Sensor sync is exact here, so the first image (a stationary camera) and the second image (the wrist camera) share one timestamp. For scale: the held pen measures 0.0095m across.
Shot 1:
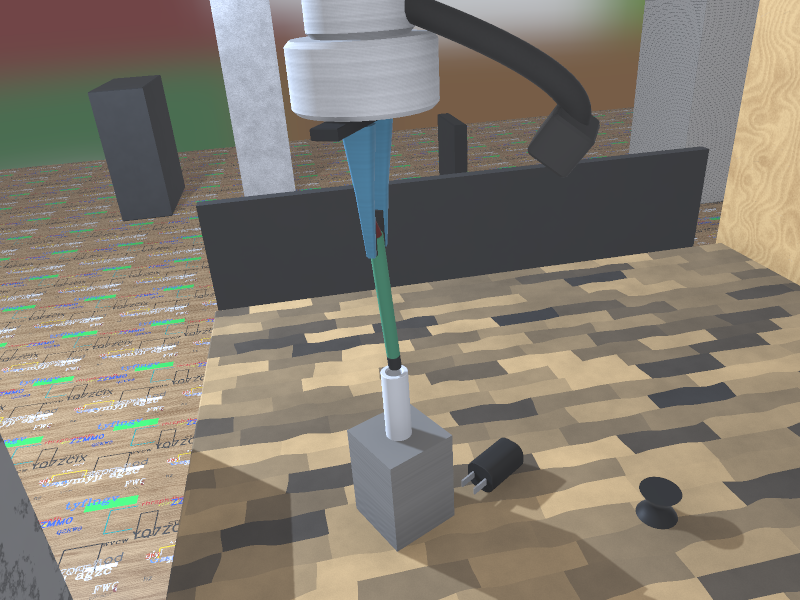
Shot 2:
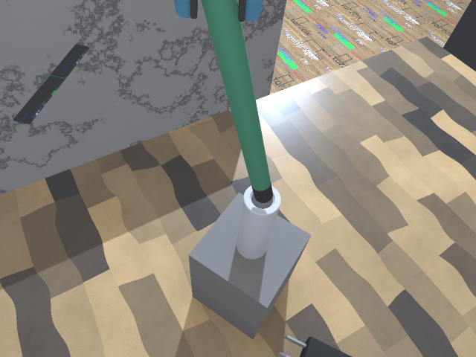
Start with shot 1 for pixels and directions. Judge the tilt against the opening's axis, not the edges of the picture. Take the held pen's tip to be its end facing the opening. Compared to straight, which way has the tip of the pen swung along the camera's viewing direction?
Away from the camera

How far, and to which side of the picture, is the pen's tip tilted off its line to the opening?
3° to the right

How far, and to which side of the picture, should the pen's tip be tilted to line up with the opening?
3° to the left
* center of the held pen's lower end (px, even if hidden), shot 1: [395, 366]
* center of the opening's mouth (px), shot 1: [394, 371]
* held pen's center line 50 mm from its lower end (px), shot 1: [387, 314]
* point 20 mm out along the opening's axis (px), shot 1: [392, 347]
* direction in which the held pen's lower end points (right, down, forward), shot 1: [0.10, 0.76, 0.65]
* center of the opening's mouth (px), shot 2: [262, 198]
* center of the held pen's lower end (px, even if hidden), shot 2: [263, 195]
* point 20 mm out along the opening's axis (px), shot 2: [267, 175]
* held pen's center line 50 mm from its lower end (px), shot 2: [249, 132]
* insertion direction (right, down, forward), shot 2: [-0.07, 0.58, 0.81]
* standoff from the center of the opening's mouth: 4 mm
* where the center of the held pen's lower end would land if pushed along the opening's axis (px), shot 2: [262, 199]
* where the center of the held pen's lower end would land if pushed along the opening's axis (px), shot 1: [395, 371]

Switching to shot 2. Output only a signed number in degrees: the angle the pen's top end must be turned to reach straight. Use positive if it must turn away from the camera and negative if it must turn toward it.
6

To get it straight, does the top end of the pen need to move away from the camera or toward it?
Away
